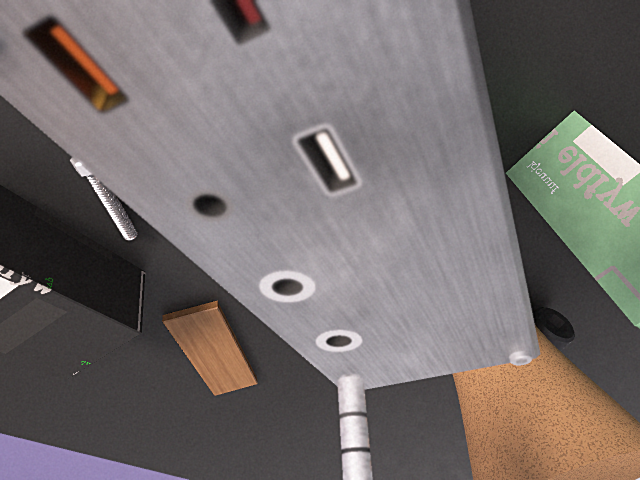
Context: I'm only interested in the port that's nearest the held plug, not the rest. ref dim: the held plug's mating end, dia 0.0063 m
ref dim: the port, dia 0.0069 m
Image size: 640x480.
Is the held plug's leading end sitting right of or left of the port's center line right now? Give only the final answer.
Right
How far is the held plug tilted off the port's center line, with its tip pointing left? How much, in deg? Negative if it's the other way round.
1.0
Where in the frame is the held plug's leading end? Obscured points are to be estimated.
(350, 376)
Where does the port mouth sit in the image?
(338, 341)
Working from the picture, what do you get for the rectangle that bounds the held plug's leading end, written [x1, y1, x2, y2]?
[341, 373, 359, 379]
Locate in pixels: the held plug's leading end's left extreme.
(341, 377)
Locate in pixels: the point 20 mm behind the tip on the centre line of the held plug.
(356, 466)
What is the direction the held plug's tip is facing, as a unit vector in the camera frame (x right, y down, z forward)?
[-0.04, -0.83, 0.56]
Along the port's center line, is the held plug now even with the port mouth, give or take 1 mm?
No
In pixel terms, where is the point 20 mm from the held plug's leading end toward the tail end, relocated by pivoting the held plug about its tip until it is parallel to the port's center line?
(355, 464)
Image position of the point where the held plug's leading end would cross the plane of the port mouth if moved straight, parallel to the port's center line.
(348, 340)
